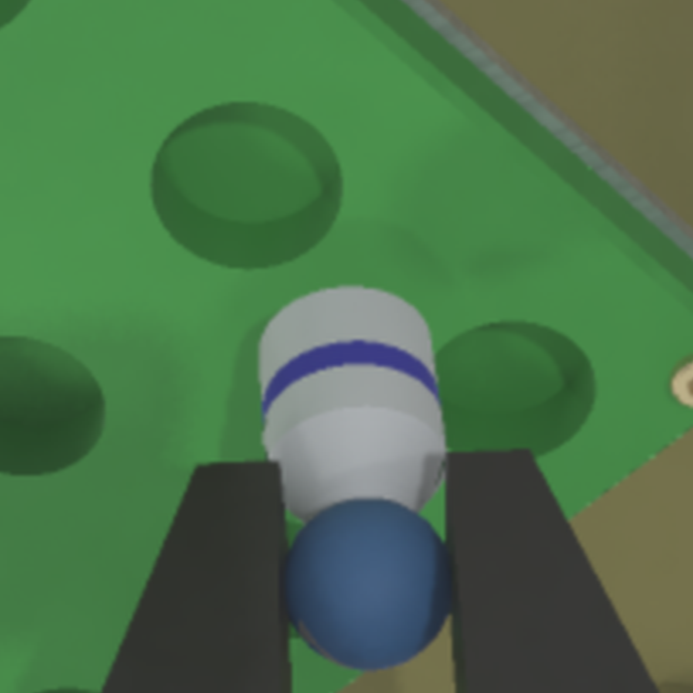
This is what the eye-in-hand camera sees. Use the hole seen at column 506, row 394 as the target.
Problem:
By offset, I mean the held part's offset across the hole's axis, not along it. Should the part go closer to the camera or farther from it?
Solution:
Farther

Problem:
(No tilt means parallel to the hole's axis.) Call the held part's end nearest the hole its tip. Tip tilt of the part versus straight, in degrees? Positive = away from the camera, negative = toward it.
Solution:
-10°

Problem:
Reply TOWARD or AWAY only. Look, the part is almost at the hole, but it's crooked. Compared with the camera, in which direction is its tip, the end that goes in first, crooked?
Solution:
TOWARD

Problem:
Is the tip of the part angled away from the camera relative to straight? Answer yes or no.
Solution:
no

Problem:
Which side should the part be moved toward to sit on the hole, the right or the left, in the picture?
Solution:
right

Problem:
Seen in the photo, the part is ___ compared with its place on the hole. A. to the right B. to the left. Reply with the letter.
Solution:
B

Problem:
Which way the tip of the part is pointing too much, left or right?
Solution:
It points too much to the left.
